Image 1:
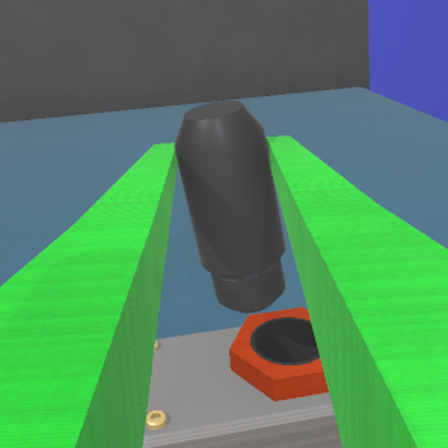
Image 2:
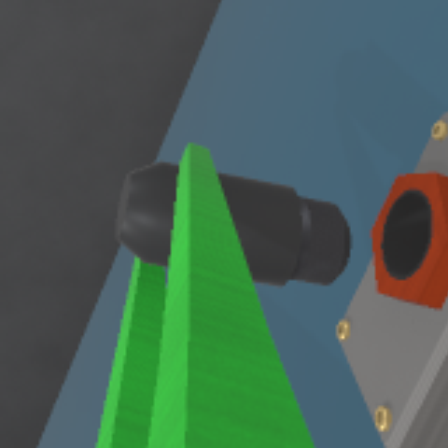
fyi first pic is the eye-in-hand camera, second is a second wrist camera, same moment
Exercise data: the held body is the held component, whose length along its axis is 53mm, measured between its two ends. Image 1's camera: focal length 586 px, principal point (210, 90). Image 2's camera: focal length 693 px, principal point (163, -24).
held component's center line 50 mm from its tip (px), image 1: (215, 122)
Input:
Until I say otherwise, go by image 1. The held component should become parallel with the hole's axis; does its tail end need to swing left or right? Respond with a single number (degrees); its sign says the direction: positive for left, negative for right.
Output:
-7
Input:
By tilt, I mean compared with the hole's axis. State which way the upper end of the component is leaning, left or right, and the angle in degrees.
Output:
Left, 7 degrees
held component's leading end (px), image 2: (339, 245)
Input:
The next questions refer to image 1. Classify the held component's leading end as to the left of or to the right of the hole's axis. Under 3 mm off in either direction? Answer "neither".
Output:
left
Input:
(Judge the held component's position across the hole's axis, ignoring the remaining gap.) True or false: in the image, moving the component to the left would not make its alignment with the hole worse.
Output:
False
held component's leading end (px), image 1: (252, 297)
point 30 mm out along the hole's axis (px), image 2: (291, 193)
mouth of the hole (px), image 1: (289, 339)
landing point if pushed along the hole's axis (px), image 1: (254, 341)
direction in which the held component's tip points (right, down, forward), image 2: [0.97, 0.22, 0.12]
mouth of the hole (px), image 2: (406, 233)
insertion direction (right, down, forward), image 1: [0.07, 0.98, 0.19]
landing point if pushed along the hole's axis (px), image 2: (387, 261)
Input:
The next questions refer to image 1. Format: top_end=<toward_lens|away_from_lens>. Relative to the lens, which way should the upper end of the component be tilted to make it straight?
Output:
top_end=away_from_lens
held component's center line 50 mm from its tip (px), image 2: (136, 207)
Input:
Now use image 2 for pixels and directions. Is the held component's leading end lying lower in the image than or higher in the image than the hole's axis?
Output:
lower
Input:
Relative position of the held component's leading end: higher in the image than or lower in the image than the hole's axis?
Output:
lower
